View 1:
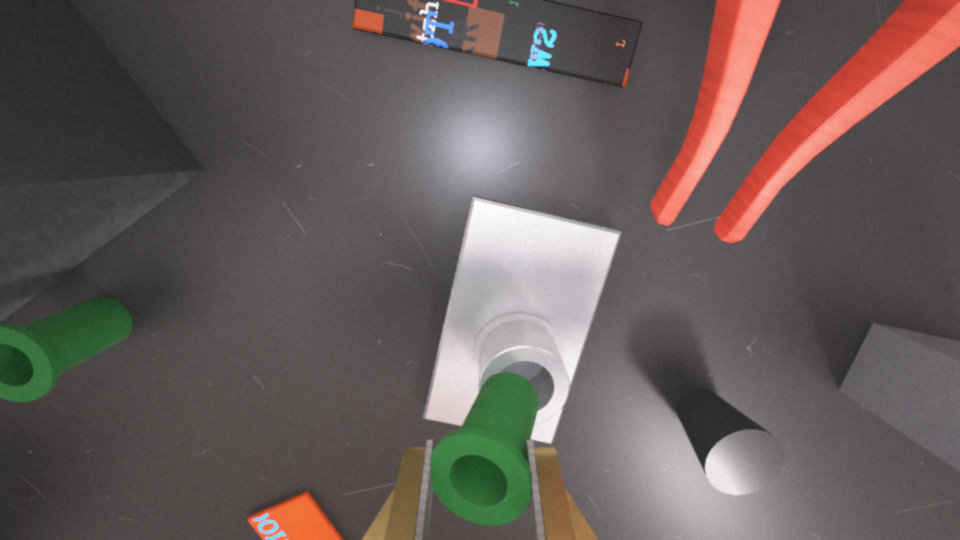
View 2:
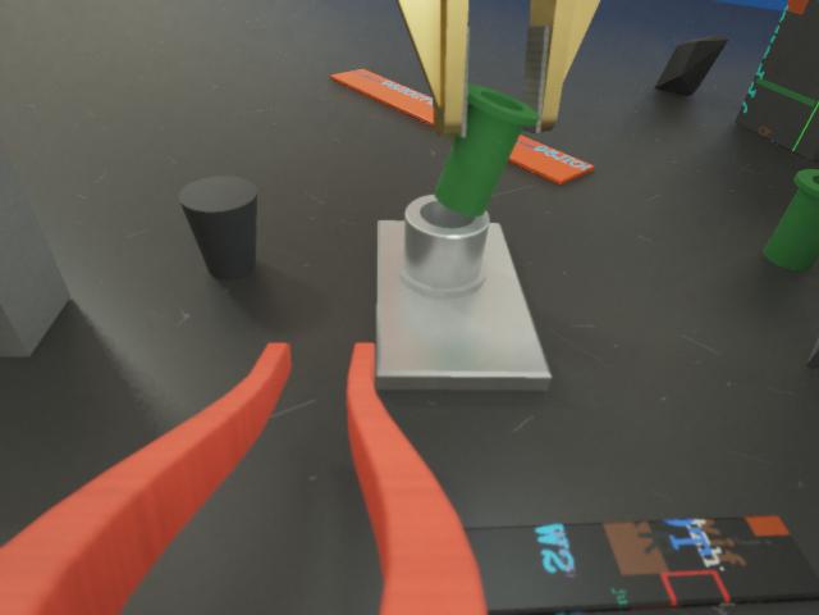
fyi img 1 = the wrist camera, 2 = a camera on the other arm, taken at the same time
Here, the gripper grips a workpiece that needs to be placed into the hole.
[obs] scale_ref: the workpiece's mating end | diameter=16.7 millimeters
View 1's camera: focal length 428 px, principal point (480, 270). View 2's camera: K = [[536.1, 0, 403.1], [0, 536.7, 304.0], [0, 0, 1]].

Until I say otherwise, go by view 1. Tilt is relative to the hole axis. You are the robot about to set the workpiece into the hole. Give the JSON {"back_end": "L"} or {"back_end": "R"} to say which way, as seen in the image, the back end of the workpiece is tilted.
{"back_end": "L"}

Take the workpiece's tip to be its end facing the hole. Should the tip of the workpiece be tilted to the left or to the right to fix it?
The tip should be tilted to the left.

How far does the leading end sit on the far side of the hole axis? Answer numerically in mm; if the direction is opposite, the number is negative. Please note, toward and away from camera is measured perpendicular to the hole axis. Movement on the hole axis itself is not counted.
1

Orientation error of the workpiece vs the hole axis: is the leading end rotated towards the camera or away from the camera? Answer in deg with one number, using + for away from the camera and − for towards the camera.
3
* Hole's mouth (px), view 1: (524, 388)
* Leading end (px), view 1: (509, 399)
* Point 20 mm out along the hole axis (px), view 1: (532, 433)
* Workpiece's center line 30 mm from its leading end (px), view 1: (480, 475)
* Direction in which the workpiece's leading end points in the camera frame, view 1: [0.27, -0.26, 0.93]
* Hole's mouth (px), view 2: (447, 213)
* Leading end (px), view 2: (459, 202)
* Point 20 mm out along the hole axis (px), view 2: (454, 151)
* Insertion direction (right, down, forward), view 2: [-0.05, 0.77, 0.63]
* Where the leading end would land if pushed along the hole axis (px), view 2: (458, 209)
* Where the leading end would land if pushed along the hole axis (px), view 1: (508, 394)

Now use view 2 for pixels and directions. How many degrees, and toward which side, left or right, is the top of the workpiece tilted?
15 degrees, right

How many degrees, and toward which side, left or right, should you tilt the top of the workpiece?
15 degrees, left
